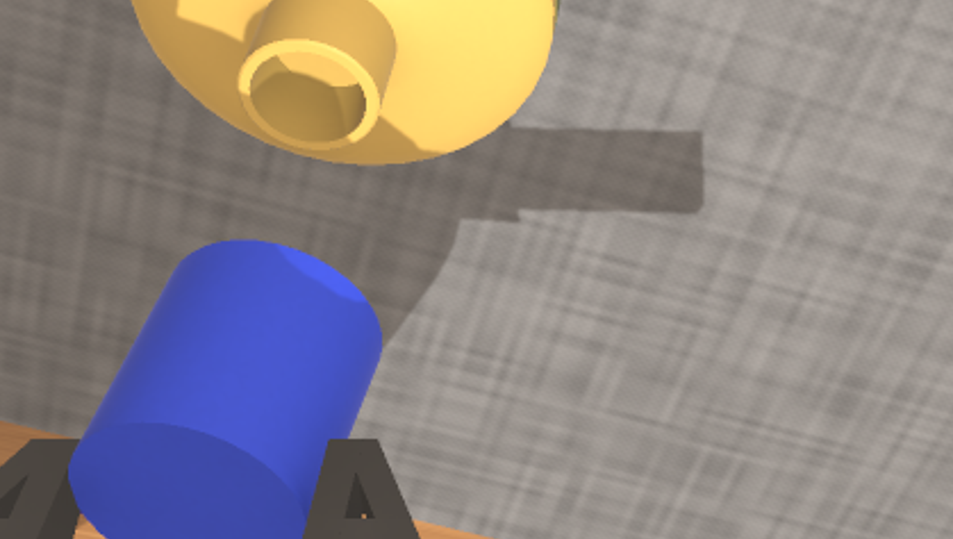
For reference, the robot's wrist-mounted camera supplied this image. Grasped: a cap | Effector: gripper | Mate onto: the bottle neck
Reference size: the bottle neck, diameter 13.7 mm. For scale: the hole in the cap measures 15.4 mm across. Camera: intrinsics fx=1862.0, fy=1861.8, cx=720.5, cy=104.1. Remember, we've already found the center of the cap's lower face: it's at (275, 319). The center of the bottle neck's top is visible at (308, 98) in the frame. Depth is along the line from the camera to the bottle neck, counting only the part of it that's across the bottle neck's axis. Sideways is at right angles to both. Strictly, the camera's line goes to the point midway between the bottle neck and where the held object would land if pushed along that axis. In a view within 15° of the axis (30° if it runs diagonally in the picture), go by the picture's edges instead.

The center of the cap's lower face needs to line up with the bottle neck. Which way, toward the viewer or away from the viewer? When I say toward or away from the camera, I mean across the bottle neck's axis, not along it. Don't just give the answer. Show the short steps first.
Leading end at (275, 319), bottle neck at (308, 98)
Gap along the axis ≈ 24.2 mm
Pushed straight on, it lands at (333, 141)
Its miss has a component of 33.2 px away from the viewer
Scale that way ≈ 7.71 px/mm
Offset = 33.2 / 7.71 = 4.3 mm
Answer: Toward
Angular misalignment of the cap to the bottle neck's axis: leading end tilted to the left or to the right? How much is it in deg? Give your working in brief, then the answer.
Leading end at (275, 319)
20 mm back along its center line: (191, 498)
If it were straight, that would be at (216, 501)
The difference has a component of 25.3 px to the left
At about 12.9 px/mm, that's 25.3 / 12.9 = 2.0 mm
Its rear end leans asin(2.0 / 20) = 6° that way, so its leading end points to the right
Answer: Right, 6 degrees
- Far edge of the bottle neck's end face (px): (291, 147)
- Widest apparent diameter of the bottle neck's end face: 145 px
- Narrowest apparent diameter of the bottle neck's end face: 106 px
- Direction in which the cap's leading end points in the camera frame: [0.15, -0.62, 0.77]
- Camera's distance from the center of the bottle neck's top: 18.3 cm
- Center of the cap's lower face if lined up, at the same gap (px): (245, 275)
